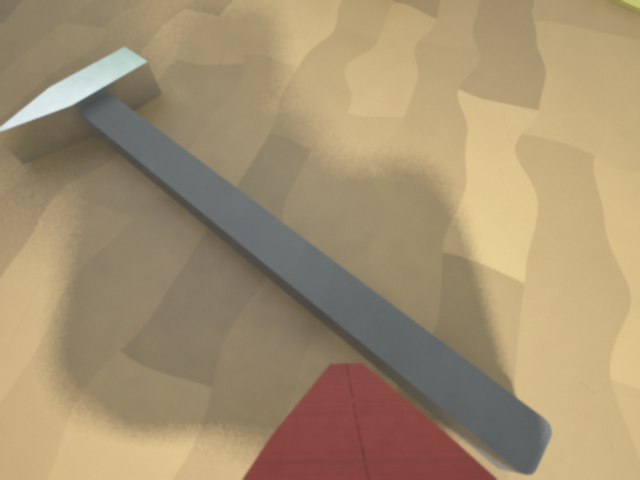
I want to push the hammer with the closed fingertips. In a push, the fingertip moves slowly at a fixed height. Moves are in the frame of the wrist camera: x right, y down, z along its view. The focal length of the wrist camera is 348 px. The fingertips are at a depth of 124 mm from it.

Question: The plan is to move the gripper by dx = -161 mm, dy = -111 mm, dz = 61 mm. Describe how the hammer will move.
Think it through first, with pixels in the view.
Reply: The push goes from (345, 373) to (33, 120).
In the view, it goes mostly left.
The center of mass is at (117, 119).
The push's line passes below the center of mass.
Pushing left, below the center of mass, turns it clockwise.
Answer: It slides, and turns clockwise by about 20° (seen from above).
